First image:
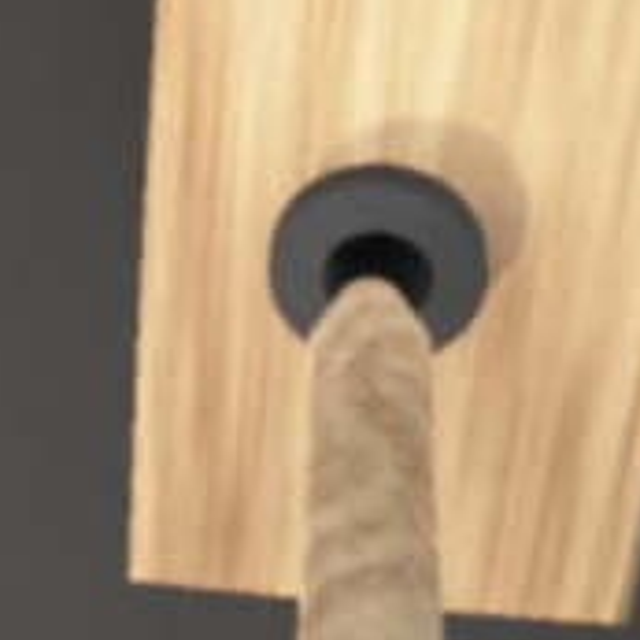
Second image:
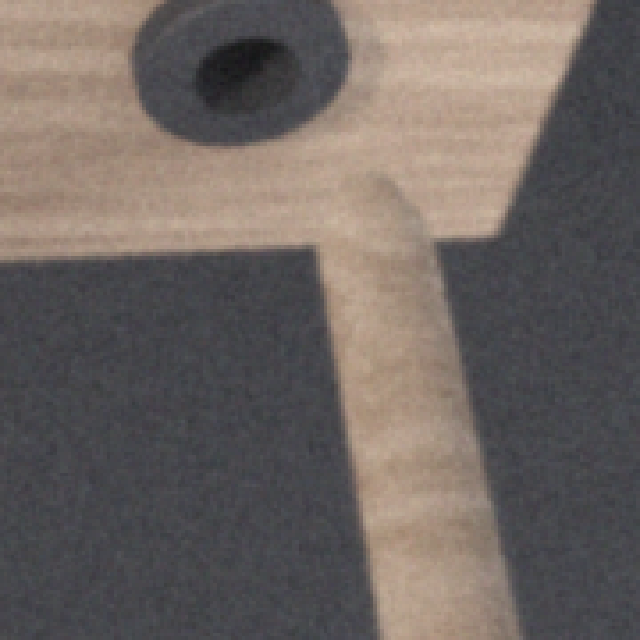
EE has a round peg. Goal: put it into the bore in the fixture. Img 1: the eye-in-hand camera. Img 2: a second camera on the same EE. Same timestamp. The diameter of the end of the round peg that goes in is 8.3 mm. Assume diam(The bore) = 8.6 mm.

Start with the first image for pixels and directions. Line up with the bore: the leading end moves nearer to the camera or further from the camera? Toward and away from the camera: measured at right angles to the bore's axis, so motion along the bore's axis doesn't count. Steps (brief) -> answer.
The first image: leading end at x=369, y=303, bore at x=377, y=279
The second image: leading end at x=364, y=189, bore at x=246, y=77
Let g be the gap along the axis, d the offset away from the first image's camera, and s the offset to the right in the first image
s ≈ -0.5 mm
In the first image it looks 1.7 mm out along the axis: 0.54 g + 0.84 d = 1.7
In the second image it looks 10.4 mm out along the axis: 0.72 g - 0.2 d + 0.66 s = 10.4
Solving: g = 13.1 mm, d = -6.4 mm
Answer: further

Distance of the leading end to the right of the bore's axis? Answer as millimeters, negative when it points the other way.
-0.5

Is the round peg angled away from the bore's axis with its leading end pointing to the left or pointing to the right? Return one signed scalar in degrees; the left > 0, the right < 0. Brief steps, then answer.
Leading end at x=369, y=303
30 mm back along its center line: x=370, y=625
If it were straight, that would be at x=356, y=590
The difference has a component of 15.4 px to the right
At about 17.4 px/mm, that's 15.4 / 17.4 = 0.9 mm
Its back end leans asin(0.9 / 30) = 2° that way, so its leading end points to the left
Answer: 2

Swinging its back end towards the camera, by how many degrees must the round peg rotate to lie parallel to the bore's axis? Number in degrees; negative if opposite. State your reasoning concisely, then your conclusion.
If it were straight, the round peg would be seen about 33° from end-on
It's seen about 39° from end-on
Its back end leans 39 - 33 = 6° further from the camera, so its leading end points nearer to the camera
Answer: 6

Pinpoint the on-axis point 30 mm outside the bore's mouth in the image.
x=367, y=529

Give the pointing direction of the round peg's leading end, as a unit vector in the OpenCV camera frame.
[-0.03, -0.56, 0.83]

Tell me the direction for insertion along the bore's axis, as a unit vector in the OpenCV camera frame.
[-0.01, -0.48, 0.88]

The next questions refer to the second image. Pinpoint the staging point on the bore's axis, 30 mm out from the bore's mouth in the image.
x=335, y=385

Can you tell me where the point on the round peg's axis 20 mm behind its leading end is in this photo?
x=407, y=413

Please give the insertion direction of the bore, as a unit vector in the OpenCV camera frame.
[-0.32, -0.74, 0.59]

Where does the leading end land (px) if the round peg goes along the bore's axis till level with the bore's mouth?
x=325, y=68

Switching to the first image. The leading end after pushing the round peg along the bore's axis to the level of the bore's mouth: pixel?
x=374, y=208

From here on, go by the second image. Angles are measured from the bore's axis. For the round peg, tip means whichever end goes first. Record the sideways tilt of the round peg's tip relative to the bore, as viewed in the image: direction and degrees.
Right, 6°
